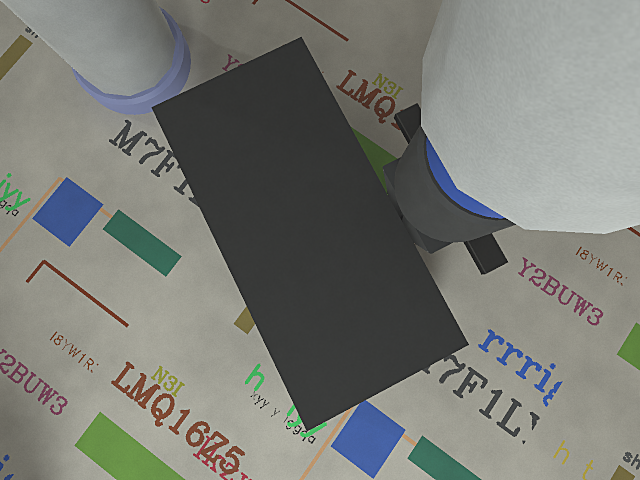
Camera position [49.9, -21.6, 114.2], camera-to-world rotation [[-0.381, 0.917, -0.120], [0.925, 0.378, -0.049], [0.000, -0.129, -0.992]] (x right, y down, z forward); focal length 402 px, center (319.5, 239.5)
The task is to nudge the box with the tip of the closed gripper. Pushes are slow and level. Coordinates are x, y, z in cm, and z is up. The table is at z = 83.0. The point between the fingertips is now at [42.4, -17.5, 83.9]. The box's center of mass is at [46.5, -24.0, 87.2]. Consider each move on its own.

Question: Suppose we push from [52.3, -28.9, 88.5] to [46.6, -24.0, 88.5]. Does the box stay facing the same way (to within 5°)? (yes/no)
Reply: yes

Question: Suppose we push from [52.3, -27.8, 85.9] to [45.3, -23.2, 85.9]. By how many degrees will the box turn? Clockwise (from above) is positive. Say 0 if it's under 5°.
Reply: 0

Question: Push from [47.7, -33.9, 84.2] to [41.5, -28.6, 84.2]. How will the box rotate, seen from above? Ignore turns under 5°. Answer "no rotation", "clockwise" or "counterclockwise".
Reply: clockwise

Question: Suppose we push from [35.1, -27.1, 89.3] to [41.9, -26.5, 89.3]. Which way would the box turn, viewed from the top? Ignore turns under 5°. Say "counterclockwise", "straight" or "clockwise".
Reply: counterclockwise

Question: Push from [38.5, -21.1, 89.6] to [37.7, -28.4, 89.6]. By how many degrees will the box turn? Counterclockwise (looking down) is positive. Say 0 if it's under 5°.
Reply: 10
